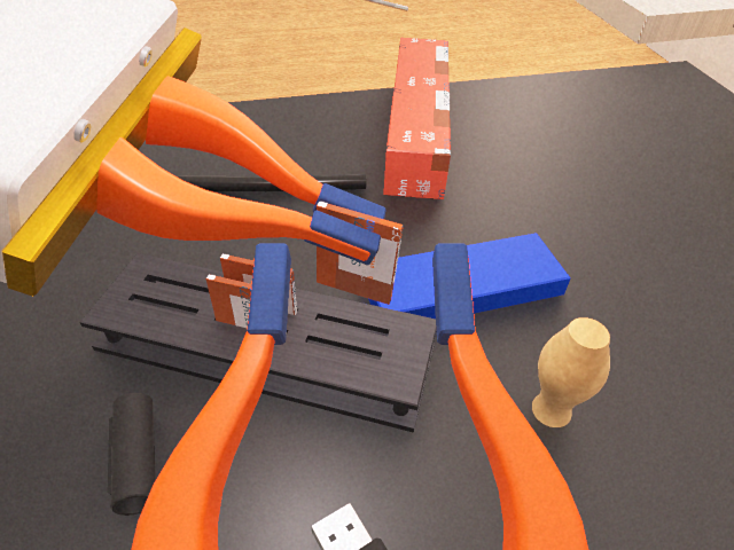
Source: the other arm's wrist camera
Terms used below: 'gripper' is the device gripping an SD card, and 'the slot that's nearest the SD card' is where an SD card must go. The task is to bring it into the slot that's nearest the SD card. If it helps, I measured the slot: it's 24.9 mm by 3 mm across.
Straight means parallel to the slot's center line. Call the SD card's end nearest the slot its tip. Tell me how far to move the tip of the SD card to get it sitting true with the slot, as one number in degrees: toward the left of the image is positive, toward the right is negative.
-2°

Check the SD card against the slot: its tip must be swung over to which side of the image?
Right

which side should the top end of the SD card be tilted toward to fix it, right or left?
left

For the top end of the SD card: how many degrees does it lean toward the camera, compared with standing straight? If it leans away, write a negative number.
+3°

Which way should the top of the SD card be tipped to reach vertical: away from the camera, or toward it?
away

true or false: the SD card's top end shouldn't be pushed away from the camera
false

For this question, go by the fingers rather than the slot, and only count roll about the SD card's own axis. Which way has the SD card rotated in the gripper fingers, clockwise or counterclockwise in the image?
Clockwise

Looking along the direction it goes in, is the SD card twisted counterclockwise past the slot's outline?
No.

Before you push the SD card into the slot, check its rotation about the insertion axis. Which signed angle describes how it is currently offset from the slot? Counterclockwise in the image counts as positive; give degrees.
-4°

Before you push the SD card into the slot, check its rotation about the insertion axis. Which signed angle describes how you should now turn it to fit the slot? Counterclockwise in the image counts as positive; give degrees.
+4°
